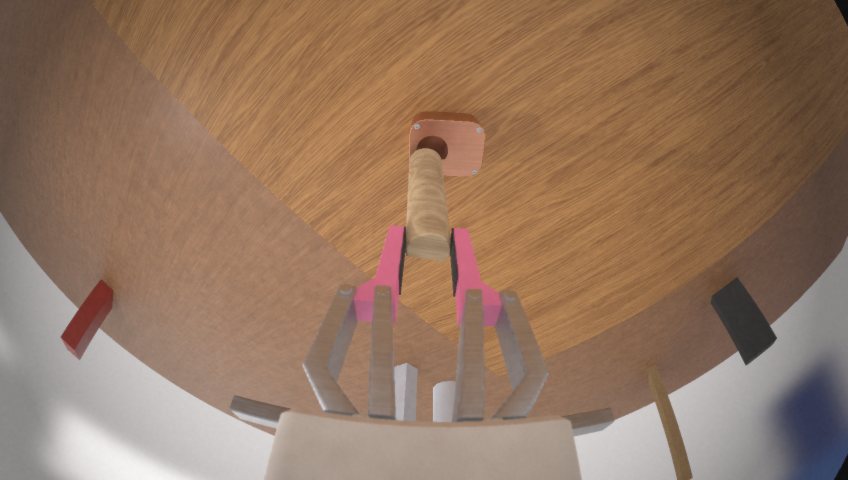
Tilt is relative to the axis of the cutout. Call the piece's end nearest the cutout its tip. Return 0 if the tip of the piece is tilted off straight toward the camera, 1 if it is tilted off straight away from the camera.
0

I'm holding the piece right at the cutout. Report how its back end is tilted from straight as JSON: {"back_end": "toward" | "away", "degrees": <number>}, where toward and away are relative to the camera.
{"back_end": "away", "degrees": 6.1}

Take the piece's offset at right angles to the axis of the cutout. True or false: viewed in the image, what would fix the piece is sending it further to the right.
True

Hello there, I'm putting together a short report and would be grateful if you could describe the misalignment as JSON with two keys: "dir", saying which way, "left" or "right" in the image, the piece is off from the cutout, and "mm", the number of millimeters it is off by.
{"dir": "left", "mm": 5.5}

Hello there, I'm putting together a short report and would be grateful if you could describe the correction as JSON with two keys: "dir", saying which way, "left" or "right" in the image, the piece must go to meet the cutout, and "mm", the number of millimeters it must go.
{"dir": "right", "mm": 5.5}

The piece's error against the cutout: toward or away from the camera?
Away

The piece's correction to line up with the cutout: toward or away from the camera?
Toward

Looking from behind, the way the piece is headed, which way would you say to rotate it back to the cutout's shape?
Counterclockwise.

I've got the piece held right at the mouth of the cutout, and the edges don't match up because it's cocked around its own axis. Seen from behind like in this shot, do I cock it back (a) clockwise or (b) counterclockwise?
b

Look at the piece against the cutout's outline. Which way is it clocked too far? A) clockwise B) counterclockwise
A
